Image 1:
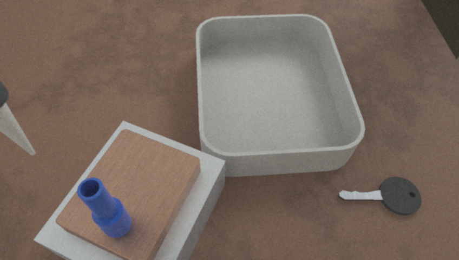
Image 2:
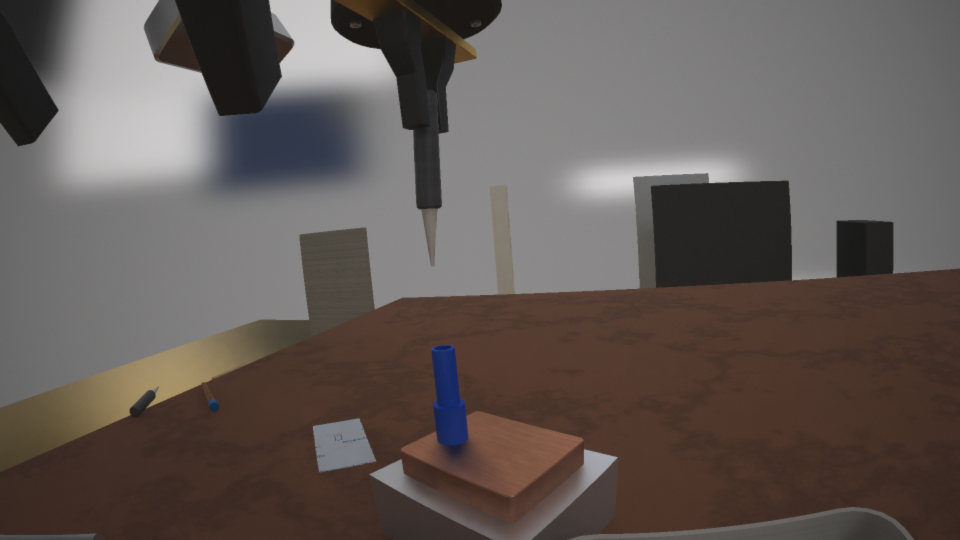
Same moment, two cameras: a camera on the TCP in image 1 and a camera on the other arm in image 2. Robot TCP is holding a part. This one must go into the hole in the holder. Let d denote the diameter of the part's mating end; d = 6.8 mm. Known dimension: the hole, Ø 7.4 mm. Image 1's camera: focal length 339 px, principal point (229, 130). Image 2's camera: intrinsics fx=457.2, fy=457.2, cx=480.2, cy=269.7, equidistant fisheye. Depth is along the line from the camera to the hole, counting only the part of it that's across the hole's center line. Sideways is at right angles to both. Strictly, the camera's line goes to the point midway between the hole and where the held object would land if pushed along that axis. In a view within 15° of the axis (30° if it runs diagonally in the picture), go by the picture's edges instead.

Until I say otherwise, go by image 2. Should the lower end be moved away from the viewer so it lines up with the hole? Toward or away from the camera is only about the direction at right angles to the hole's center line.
no
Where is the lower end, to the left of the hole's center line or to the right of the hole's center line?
left
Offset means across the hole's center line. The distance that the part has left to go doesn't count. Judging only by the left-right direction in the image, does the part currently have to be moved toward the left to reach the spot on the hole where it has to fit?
No
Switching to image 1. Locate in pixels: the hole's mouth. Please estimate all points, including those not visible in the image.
(89, 188)
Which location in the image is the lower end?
(33, 153)
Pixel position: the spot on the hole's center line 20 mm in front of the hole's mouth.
(71, 164)
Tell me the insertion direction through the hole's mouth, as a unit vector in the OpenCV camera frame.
[-0.02, 0.56, 0.83]
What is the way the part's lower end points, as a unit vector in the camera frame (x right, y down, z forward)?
[0.00, 0.58, 0.82]
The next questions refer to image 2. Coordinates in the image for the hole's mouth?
(442, 347)
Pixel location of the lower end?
(432, 266)
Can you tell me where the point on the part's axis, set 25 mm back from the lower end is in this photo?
(429, 206)
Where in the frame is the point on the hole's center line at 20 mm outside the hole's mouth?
(438, 300)
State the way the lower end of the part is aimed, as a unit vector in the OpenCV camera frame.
[0.05, 0.99, 0.10]
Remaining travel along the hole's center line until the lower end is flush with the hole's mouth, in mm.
34 mm
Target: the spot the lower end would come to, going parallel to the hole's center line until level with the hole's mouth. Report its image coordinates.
(440, 343)
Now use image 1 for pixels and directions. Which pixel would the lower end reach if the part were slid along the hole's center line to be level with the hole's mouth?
(73, 196)
